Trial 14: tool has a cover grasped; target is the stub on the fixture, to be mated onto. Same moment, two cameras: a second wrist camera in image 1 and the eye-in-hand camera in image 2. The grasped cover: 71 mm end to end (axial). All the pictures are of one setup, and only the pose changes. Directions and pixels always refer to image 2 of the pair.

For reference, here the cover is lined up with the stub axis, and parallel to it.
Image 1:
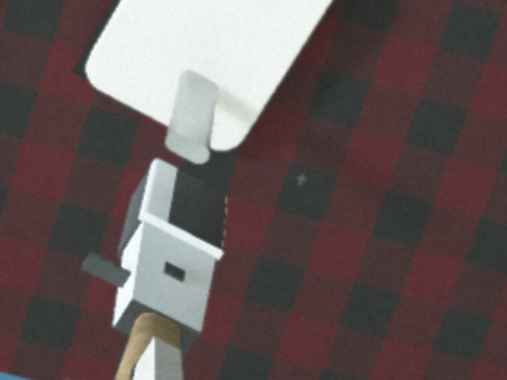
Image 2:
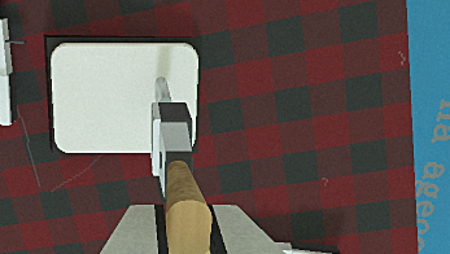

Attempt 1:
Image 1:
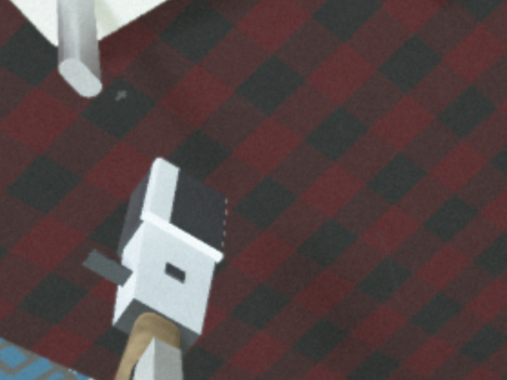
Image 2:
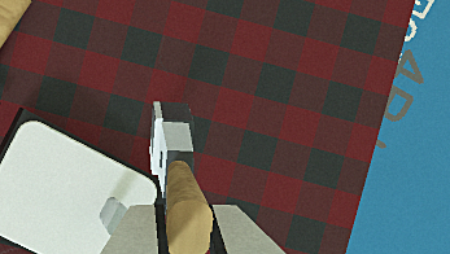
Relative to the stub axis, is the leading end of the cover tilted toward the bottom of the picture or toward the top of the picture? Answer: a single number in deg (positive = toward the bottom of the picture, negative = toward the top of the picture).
-17.5

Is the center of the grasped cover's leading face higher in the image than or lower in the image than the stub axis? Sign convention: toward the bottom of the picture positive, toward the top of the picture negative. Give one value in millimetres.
-28.7

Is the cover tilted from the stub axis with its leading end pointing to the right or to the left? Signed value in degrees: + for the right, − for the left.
7.2

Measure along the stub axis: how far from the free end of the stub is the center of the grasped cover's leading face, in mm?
4.9 mm

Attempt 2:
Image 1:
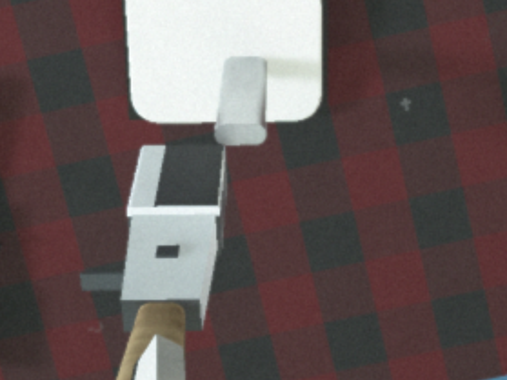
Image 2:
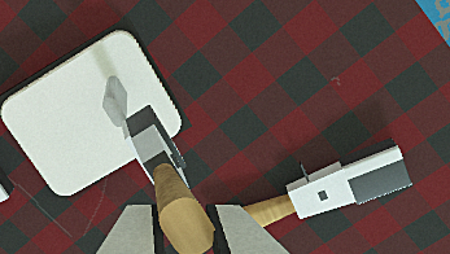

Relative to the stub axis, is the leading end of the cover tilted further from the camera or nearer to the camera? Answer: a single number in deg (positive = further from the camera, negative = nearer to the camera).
2.3

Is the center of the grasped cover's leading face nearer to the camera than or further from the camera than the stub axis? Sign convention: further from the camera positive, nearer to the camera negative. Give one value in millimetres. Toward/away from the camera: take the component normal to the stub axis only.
6.2

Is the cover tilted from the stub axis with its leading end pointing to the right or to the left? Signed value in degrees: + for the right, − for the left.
-4.7

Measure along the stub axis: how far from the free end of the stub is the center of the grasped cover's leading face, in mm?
2.7 mm
